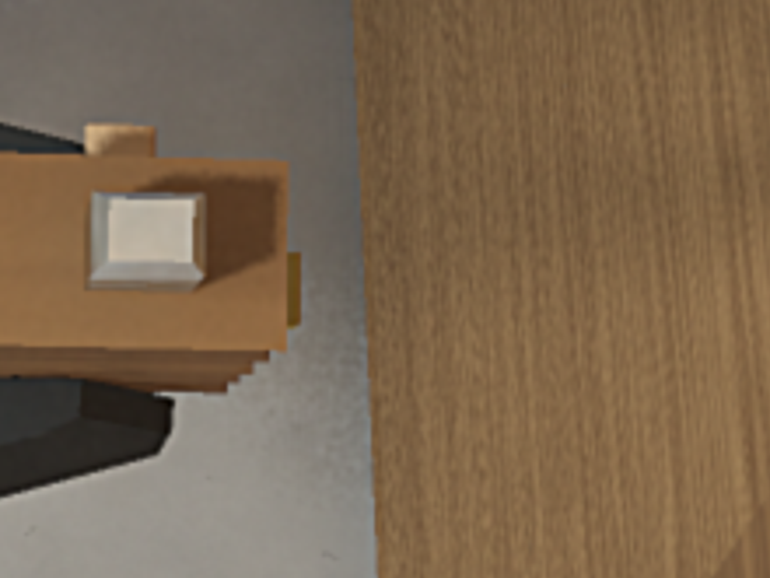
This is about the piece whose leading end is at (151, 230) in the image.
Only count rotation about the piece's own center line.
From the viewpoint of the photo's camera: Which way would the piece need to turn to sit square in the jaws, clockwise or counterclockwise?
Clockwise

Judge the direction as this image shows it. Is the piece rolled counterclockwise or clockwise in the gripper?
Counterclockwise
